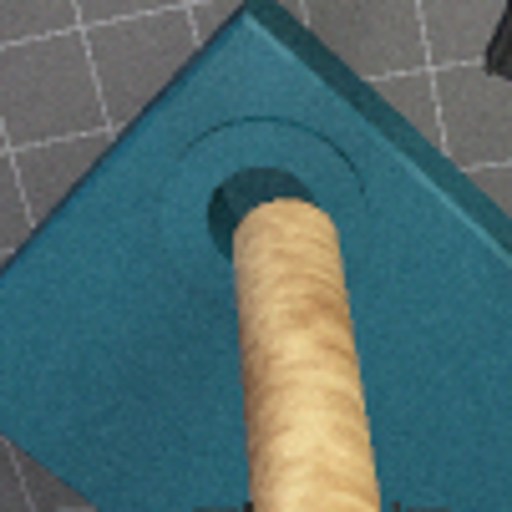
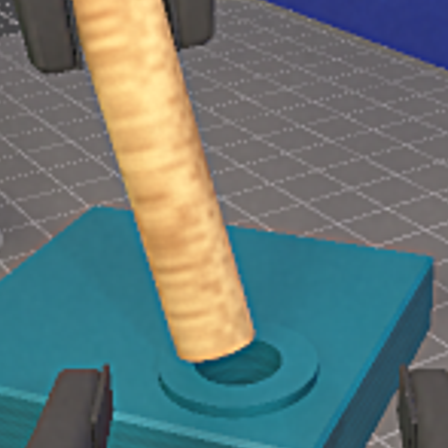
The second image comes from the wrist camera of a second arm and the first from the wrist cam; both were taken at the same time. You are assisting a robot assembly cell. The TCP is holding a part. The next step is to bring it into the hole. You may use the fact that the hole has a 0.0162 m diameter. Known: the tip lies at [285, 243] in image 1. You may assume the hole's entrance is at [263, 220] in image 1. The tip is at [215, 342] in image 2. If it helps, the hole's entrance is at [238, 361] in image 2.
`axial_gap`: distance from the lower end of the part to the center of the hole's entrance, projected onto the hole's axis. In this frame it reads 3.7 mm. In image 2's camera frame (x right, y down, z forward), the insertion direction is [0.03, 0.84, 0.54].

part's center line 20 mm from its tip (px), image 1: [295, 334]
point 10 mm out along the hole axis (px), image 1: [255, 247]
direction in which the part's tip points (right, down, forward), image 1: [-0.09, -0.72, 0.69]
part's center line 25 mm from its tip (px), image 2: [177, 213]
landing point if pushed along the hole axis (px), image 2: [217, 359]
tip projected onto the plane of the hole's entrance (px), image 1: [287, 233]
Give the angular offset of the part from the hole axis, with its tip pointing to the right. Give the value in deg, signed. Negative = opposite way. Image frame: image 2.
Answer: 12
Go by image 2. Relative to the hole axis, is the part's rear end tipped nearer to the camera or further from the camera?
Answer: further
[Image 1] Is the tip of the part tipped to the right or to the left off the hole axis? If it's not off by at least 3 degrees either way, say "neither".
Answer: left
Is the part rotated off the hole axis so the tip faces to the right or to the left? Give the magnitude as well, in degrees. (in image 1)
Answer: 11 degrees left
